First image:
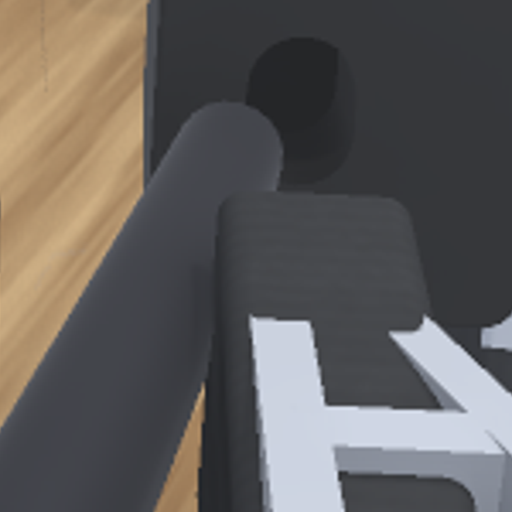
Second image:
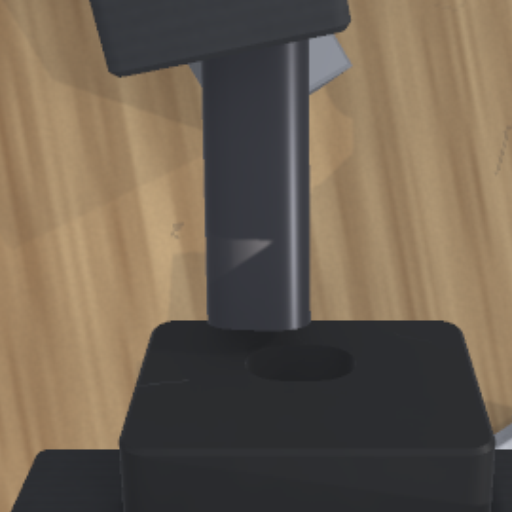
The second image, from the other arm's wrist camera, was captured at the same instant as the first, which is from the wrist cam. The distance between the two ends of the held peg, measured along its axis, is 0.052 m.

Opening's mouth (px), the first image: x=300, y=111
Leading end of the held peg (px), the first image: x=225, y=173
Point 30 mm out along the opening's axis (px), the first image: x=354, y=296
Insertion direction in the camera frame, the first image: [0.00, -0.14, 0.99]
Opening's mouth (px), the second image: x=300, y=362
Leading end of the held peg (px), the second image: x=259, y=321
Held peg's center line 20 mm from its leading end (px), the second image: x=255, y=75
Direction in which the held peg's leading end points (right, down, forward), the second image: [0.01, 0.98, 0.19]
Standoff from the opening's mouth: 1.7 mm
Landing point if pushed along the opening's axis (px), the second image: x=259, y=339
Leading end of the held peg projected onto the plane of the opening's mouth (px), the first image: x=223, y=164
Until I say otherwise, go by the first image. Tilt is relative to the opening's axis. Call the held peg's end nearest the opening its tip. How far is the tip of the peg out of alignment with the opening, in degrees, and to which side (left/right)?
10 degrees, right
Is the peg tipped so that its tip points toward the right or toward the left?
Its tip points toward the right.
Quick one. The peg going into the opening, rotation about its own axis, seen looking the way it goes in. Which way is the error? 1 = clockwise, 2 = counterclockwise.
1
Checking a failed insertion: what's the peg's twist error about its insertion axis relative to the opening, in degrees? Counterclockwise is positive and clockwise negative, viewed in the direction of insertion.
-9°
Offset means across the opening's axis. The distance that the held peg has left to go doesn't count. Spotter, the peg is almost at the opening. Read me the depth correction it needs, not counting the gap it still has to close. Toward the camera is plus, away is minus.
+2.2 mm
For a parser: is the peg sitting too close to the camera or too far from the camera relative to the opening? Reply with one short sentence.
It is too far from the camera.
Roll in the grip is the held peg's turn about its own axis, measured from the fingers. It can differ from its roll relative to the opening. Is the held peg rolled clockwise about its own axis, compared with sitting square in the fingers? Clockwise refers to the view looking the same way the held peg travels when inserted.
Yes
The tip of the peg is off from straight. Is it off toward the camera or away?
away
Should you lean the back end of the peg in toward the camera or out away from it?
away
